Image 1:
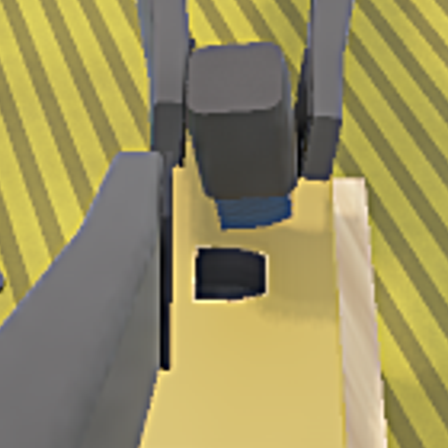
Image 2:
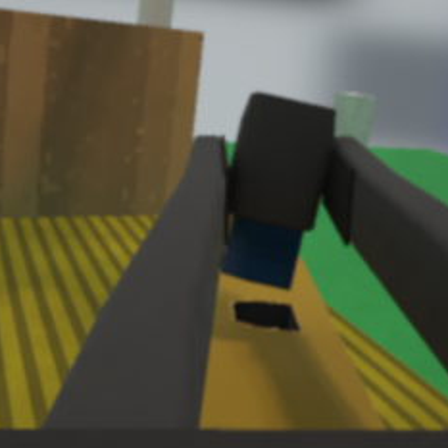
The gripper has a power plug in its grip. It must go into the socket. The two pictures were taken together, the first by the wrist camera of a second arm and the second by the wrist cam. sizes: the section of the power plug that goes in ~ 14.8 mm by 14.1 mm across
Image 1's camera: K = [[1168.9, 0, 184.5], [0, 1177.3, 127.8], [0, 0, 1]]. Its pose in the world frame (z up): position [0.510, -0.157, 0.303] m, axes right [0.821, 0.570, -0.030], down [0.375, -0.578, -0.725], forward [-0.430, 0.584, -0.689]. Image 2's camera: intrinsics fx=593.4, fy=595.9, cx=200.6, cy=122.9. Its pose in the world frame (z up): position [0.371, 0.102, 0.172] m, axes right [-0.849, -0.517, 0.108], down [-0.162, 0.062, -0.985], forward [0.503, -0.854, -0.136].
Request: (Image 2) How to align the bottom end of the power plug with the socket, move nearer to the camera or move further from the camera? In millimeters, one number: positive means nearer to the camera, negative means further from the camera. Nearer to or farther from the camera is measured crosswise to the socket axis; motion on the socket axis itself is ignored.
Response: -10
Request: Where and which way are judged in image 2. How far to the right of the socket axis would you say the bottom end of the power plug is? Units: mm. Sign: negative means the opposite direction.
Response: -4
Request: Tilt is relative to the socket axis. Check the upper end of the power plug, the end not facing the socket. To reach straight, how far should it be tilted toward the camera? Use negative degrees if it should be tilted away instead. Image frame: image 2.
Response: 8°
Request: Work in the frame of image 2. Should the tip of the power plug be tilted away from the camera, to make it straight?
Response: Yes
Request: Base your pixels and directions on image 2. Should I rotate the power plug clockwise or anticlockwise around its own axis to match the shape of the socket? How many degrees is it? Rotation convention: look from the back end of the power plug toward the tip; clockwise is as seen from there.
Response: 0°
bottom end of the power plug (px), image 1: (257, 200)
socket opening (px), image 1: (230, 273)
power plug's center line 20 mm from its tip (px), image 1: (246, 141)
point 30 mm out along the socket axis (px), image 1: (230, 174)
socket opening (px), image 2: (264, 314)
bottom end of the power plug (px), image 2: (252, 274)
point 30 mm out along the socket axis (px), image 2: (280, 192)
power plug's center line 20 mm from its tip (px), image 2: (272, 186)
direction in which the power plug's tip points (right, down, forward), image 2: [-0.22, 0.97, 0.01]
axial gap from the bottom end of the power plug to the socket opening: 13 mm
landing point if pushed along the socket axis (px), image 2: (245, 330)
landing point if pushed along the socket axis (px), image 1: (256, 241)
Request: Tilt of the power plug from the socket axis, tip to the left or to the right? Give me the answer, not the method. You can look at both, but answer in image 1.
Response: right
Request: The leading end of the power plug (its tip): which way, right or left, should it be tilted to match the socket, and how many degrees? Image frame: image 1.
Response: Left, 7°
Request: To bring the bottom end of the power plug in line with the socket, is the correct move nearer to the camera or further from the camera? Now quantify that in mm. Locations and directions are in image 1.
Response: 9 mm nearer
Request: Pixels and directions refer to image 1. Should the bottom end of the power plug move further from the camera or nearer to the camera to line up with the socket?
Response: nearer
